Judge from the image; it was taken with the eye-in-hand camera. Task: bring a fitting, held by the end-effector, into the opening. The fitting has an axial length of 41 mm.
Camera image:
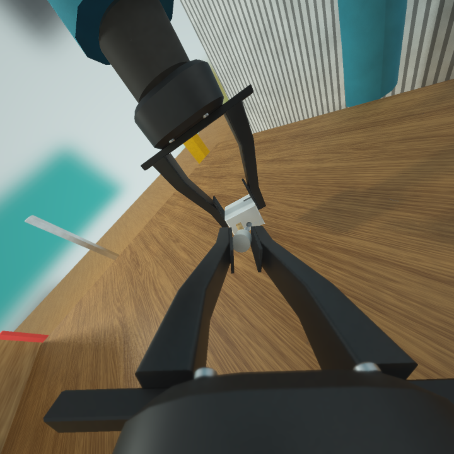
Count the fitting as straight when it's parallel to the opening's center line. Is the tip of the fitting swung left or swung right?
It's swung right.

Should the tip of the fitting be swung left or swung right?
It should be swung left.

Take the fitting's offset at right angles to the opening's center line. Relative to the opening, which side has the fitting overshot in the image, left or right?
Left

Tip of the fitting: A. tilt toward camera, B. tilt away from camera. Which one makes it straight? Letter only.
A

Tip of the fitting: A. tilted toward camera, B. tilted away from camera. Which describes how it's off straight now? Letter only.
B

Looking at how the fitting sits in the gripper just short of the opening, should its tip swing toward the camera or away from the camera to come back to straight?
Its tip should swing 13° toward the camera.
